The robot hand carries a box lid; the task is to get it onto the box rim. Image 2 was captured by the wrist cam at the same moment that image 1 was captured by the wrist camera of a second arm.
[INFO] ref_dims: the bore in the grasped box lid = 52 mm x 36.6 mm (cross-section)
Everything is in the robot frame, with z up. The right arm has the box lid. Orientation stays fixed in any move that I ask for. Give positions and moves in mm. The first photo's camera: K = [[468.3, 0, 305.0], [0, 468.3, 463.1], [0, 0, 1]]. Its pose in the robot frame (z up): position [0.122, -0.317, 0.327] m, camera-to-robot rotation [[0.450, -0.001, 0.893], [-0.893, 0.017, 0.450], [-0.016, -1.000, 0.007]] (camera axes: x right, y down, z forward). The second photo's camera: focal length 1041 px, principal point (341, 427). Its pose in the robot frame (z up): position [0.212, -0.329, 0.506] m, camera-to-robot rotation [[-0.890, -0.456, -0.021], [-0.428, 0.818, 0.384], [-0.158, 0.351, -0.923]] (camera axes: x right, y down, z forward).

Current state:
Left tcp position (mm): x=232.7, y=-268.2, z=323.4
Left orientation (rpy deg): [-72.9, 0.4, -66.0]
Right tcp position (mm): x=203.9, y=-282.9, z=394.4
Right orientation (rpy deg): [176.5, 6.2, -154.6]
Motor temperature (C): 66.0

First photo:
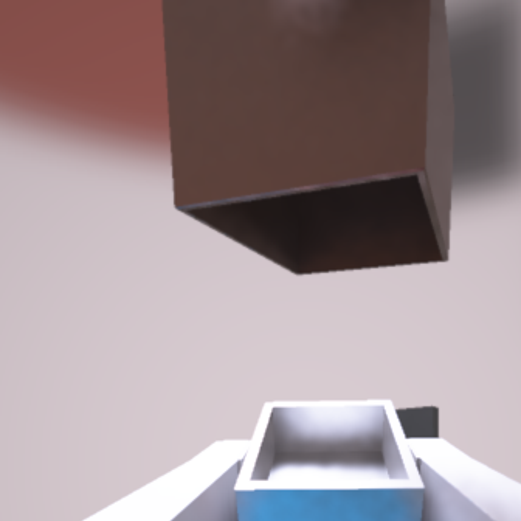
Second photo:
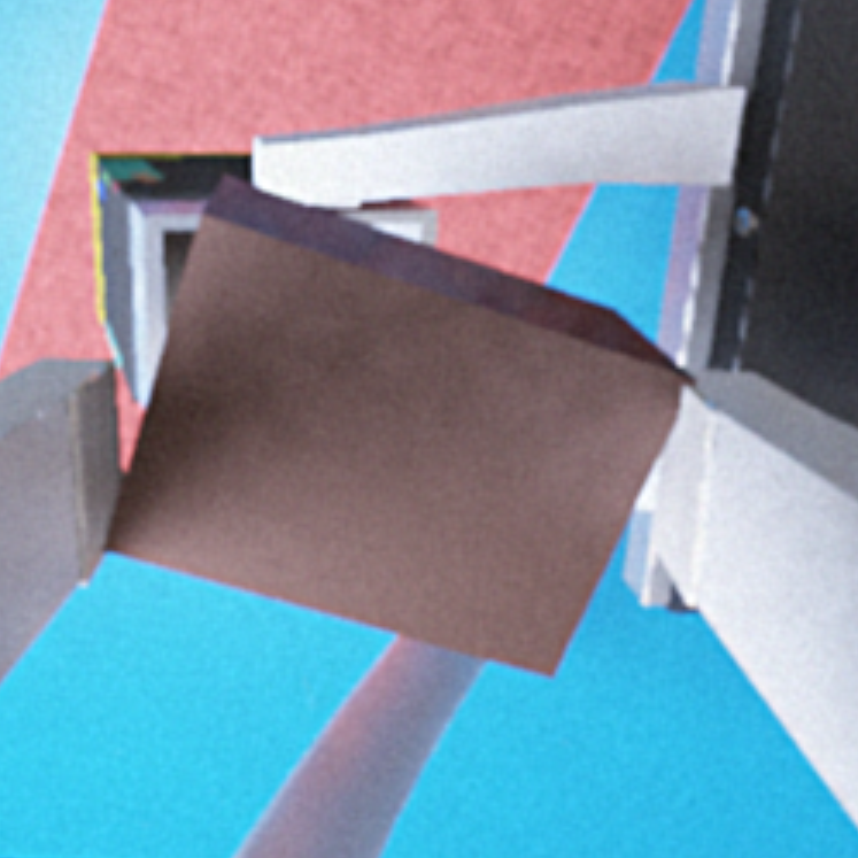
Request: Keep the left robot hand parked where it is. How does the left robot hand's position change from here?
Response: x=0.0, y=0.0, z=0.0

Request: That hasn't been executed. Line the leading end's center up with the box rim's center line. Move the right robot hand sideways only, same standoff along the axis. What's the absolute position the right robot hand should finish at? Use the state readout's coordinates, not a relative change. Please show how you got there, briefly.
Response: Now at x=203.9, y=-282.9, z=394.4
Move by x=-1.0, y=2.4, z=0.1
x: 203.9 - 1.0 = 202.9
y: -282.9 + 2.4 = -280.5
z: 394.4 + 0.1 = 394.5
Answer: x=202.9, y=-280.5, z=394.5
